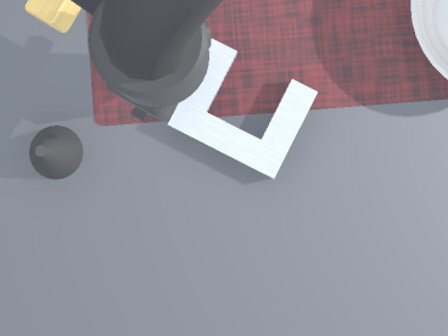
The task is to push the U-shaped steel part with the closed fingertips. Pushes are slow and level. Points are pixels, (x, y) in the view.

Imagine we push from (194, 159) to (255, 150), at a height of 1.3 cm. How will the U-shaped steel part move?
It slides, and turns counterclockwise by about 15° (seen from above).
